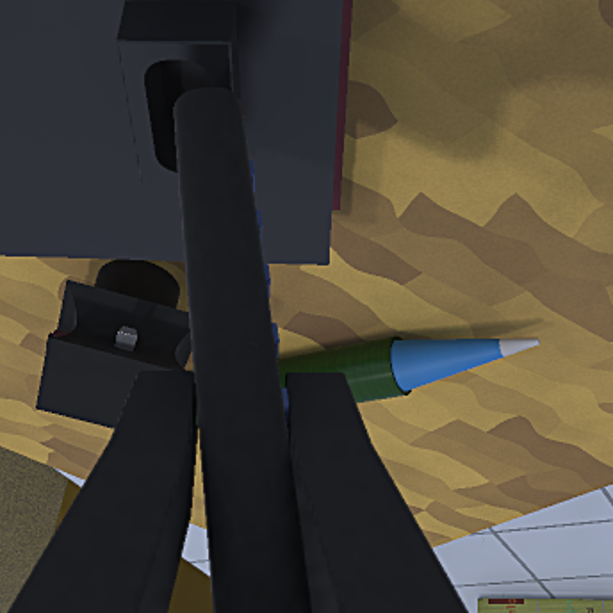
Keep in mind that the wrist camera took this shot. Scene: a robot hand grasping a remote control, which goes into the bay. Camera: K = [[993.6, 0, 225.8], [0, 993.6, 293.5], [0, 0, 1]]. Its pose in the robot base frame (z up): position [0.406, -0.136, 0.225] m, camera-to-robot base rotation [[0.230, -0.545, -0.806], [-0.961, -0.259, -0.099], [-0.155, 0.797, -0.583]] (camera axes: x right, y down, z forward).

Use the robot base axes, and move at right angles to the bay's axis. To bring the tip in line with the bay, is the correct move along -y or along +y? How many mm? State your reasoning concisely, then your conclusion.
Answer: Move right ≈ -5.8 mm, along [0.11, -0.99, -0.08]
Move to the far side ≈ 3.8 mm, along [-0.99, -0.11, 0.01]
y: -5.8 × -0.99 + 3.8 × -0.11 = 5.3 mm
Final answer: 5.3 mm +y
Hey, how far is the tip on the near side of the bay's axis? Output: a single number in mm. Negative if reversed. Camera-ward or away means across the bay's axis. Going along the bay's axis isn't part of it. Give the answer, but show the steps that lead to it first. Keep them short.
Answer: Tip at (208, 143), bay at (182, 120)
Gap along the axis ≈ 9.3 mm
Pushed straight in, it lands at (212, 110)
Its miss has a component of 13.6 px to the near side
Scale that way ≈ 3.6 px/mm
Offset = 13.6 / 3.6 = 3.8 mm
Final answer: 3.8
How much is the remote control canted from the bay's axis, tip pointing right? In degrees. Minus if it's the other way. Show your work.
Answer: Tip at (208, 143)
50 mm back along its center line: (231, 355)
If it were straight, that would be at (182, 357)
The difference has a component of 48.3 px right
At about 6.0 px/mm, that's 48.3 / 6.0 = 8.0 mm
Its rear end leans asin(8.0 / 50) = 9° that way, so its tip points left
Final answer: -9
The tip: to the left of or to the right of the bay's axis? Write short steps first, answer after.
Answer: Tip at (208, 143), bay at (182, 120)
Gap along the axis ≈ 9.3 mm
Pushed straight in, it lands at (212, 110)
Its miss has a component of 28.6 px right
Scale that way ≈ 4.92 px/mm
Offset = 28.6 / 4.92 = 5.8 mm
Final answer: Right
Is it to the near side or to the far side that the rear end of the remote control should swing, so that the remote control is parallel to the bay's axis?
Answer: Far side
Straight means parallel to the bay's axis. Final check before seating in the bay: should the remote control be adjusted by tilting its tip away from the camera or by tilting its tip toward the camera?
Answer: It should be adjusted by tilting its tip 2° toward the camera.
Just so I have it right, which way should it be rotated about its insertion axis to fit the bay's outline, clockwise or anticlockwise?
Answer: Anticlockwise
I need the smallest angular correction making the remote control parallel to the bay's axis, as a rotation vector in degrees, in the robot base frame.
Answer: [-9, -3, 0]
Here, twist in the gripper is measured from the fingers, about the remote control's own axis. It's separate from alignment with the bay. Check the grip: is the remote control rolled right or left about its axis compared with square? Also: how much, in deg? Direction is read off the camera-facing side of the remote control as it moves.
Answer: 0°
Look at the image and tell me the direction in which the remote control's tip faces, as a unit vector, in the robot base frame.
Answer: [-0.07, 0.23, -0.97]
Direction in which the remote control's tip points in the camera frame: [-0.09, -0.79, 0.60]
